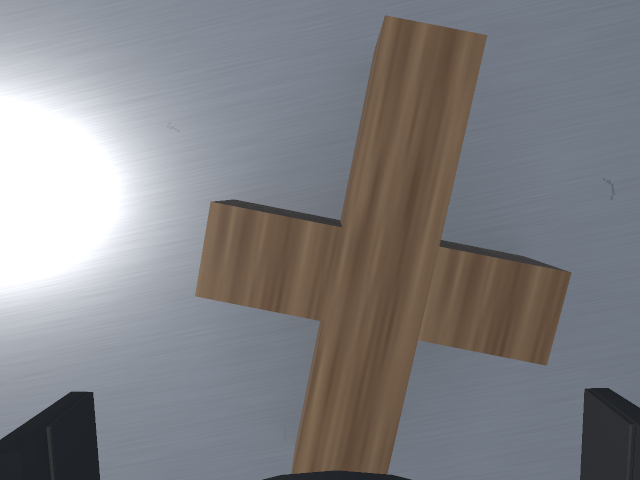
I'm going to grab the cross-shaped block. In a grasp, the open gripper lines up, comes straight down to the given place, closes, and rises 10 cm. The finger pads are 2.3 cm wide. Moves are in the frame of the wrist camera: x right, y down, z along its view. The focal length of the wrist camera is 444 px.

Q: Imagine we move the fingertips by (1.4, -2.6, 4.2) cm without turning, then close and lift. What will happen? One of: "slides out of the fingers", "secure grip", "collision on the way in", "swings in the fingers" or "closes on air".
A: secure grip

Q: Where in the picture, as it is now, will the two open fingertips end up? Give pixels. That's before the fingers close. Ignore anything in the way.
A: (204, 302) and (547, 298)

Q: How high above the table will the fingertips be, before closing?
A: 0.8 cm

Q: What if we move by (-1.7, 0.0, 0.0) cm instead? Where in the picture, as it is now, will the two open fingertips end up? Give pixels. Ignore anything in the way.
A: (23, 438) and (505, 436)

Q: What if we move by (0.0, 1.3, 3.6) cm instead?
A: (155, 429) and (512, 427)
